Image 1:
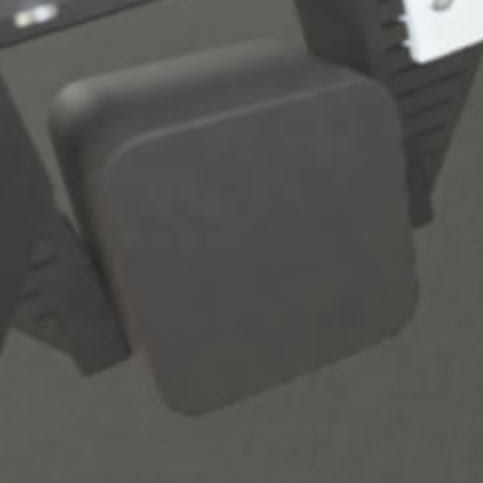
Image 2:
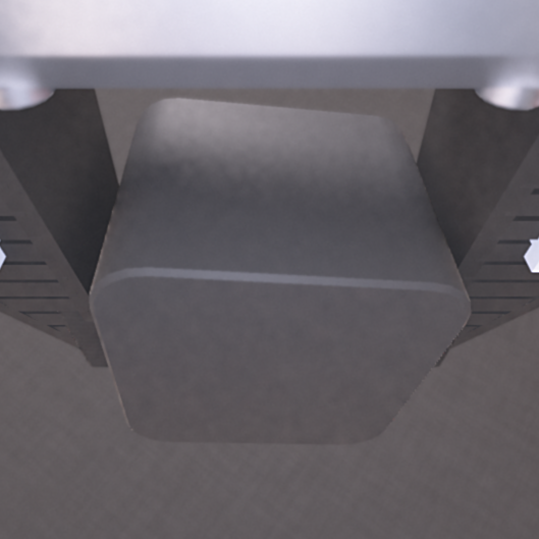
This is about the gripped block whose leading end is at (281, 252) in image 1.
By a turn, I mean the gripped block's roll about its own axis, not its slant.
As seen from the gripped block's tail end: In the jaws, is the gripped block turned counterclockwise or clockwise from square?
Counterclockwise
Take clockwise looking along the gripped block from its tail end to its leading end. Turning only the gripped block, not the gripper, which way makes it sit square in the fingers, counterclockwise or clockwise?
Clockwise
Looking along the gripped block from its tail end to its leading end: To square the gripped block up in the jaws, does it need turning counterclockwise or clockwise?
Clockwise
